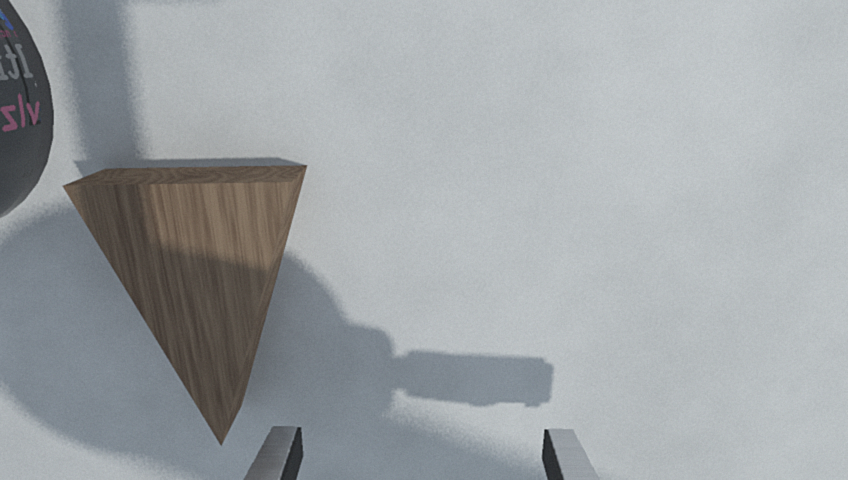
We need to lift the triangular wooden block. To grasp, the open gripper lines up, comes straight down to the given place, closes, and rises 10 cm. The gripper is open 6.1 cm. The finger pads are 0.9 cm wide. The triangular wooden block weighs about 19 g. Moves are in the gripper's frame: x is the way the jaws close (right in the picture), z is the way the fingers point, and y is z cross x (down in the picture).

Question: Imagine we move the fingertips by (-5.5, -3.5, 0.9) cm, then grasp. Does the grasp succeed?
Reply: Yes.
